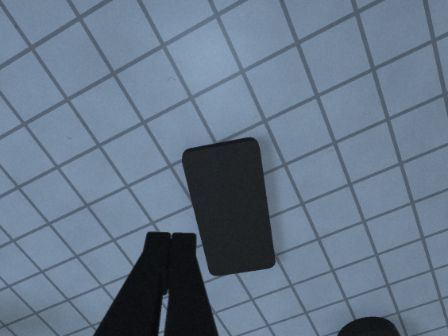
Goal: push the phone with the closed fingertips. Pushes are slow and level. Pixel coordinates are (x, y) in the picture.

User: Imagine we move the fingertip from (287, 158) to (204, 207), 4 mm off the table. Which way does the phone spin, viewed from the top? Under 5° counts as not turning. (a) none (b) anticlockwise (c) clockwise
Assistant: b
